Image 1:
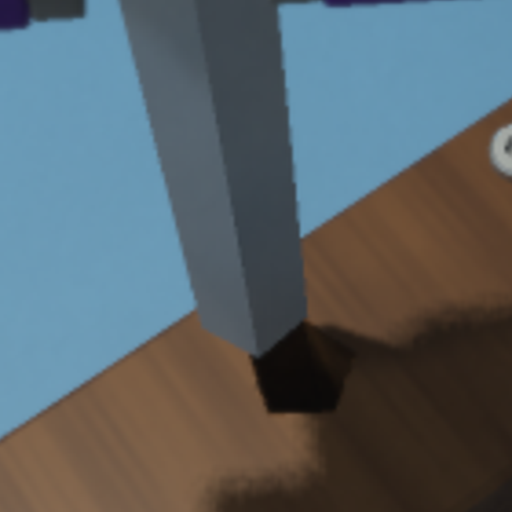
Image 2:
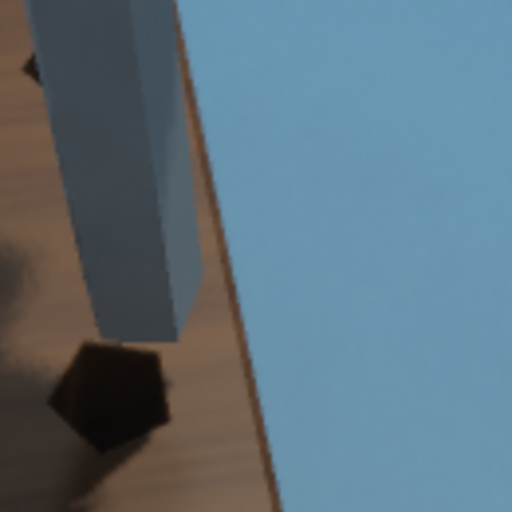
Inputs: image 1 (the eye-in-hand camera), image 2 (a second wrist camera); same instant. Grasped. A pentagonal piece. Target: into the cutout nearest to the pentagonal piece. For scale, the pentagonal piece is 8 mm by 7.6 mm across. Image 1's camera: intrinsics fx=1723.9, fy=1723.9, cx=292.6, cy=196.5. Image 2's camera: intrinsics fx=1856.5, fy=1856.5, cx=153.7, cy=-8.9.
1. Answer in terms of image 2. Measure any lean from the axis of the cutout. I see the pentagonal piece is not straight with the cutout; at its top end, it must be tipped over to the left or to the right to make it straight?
It must be tipped to the right.
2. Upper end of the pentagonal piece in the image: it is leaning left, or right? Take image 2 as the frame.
left
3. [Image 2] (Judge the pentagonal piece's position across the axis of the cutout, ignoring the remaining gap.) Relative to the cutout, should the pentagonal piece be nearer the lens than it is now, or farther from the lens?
Nearer
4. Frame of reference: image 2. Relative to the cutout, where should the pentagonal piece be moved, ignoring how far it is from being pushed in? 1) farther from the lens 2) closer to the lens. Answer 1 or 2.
2
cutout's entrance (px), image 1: (302, 369)
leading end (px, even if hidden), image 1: (253, 308)
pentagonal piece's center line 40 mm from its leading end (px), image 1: (207, 38)
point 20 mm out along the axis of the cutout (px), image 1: (276, 256)
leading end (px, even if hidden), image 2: (143, 298)
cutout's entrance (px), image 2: (111, 393)
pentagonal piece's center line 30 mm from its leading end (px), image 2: (97, 27)
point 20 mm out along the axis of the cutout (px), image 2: (107, 242)
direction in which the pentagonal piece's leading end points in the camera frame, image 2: [0.08, 0.61, 0.79]
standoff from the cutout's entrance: 10 mm
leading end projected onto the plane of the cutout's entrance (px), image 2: (143, 366)
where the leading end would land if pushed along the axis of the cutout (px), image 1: (267, 359)
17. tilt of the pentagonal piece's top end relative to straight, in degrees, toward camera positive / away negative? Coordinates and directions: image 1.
+4°
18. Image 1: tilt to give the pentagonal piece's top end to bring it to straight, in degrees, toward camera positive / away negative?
-4°
